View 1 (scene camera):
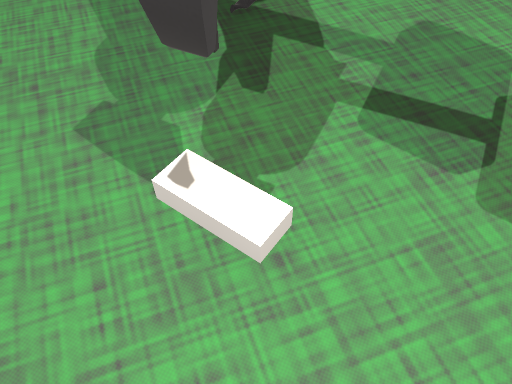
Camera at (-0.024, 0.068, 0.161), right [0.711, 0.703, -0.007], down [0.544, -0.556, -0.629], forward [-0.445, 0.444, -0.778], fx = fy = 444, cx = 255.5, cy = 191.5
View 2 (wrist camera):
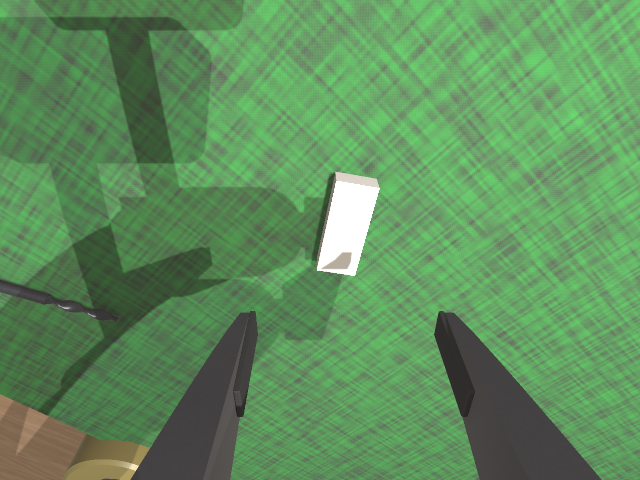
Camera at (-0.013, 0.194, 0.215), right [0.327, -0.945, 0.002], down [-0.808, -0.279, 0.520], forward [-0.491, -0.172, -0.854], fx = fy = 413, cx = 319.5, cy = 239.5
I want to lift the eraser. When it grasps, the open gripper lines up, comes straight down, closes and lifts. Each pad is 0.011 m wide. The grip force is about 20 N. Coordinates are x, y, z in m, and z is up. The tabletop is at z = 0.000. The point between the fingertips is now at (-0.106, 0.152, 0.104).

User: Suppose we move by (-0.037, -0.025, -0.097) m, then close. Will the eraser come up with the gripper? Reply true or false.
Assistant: true
